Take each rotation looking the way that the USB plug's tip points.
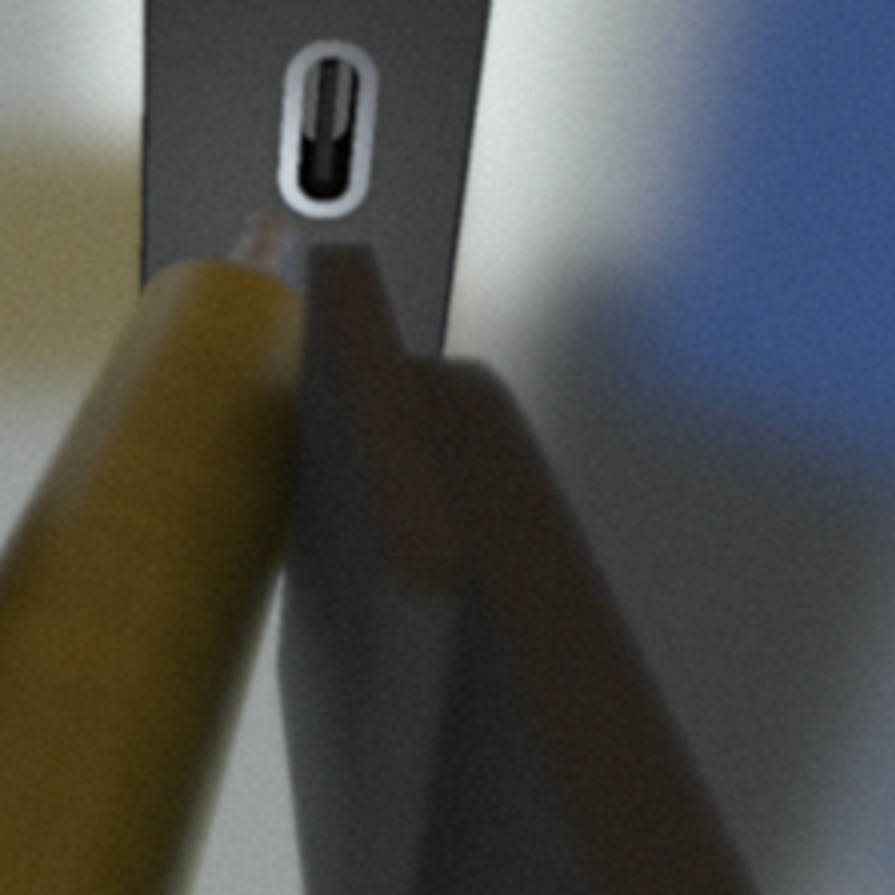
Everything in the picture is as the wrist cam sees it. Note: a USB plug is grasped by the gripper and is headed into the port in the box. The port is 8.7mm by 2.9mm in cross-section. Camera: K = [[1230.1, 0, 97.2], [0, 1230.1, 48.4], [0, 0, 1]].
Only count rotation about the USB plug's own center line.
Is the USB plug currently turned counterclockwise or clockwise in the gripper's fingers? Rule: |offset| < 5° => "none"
none
